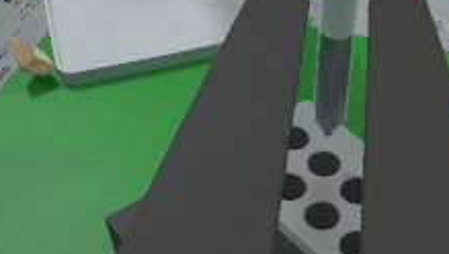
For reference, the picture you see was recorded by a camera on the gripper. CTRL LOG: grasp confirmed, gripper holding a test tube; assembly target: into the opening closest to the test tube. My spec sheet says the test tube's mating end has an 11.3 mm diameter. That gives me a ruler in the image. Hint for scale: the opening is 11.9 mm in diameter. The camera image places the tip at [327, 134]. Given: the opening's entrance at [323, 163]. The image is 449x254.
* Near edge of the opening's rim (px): [322, 175]
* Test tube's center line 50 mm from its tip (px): [336, 32]
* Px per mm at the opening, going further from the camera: 2.1
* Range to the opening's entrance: 25.8 cm
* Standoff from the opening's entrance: 12.6 mm
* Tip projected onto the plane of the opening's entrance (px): [325, 157]
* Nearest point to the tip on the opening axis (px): [325, 140]
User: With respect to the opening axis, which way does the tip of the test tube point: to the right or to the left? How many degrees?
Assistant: 0.0°
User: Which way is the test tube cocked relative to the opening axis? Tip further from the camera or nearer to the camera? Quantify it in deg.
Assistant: Further, 3.7°
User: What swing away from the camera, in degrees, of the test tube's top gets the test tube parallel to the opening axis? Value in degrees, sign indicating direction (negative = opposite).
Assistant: 3.7
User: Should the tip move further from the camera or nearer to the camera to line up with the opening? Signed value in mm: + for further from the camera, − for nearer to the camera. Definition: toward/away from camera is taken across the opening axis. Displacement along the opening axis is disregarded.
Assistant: -3.1
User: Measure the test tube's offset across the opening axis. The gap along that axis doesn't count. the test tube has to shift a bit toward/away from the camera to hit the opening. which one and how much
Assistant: toward, 3.1 mm
